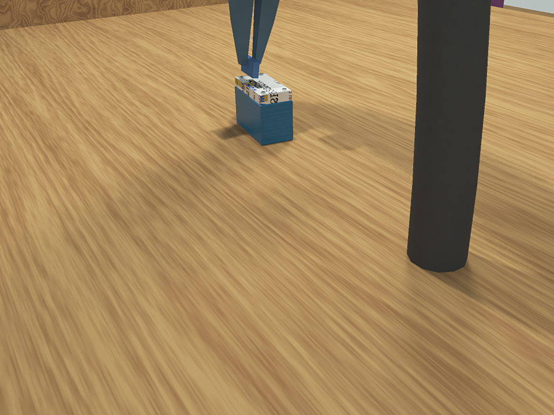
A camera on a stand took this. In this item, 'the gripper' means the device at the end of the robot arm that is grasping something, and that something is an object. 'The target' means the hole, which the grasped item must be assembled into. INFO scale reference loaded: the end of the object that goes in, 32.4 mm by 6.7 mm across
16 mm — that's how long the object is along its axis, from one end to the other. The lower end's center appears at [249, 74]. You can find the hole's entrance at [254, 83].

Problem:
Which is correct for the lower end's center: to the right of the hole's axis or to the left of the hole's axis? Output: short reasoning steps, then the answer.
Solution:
Lower end at [249, 74], hole at [254, 83]
Gap along the axis ≈ 6.8 mm
Pushed straight in, it lands at [249, 80]
Its miss has a component of 5.0 px left
Scale that way ≈ 1.0 px/mm
Offset = 5.0 / 1.0 = 5.0 mm
=> left
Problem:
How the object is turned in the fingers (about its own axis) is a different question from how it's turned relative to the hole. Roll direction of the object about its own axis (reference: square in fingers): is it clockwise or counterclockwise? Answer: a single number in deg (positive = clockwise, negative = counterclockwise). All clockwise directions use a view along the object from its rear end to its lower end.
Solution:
11
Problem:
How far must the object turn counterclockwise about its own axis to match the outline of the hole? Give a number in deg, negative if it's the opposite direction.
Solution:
0
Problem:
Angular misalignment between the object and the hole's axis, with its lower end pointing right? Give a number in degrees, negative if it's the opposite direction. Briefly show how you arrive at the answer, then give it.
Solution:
Lower end at [249, 74]
10 mm back along its center line: [250, 64]
If it were straight, that would be at [249, 64]
The difference has a component of 1.2 px right
At about 1.0 px/mm, that's 1.2 / 1.0 = 1.2 mm
Its rear end leans asin(1.2 / 10) = 7° that way, so its lower end points left
=> -7
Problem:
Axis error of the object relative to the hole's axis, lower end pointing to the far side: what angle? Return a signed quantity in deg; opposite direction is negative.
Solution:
-3
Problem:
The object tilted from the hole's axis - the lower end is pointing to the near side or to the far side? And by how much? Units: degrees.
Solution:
near side, 3 deg
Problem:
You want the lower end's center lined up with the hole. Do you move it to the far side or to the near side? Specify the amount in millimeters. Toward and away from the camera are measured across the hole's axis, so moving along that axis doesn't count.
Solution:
Hard to tell from this view: somewhere between 13.0 mm to the near side and 1.0 mm to the far side. A closer look or another angle would help.
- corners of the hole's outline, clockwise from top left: [245, 79], [252, 79], [264, 87], [257, 88]
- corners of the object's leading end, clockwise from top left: [240, 70], [246, 70], [258, 78], [252, 78]
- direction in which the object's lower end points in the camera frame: [-0.10, 0.90, 0.43]
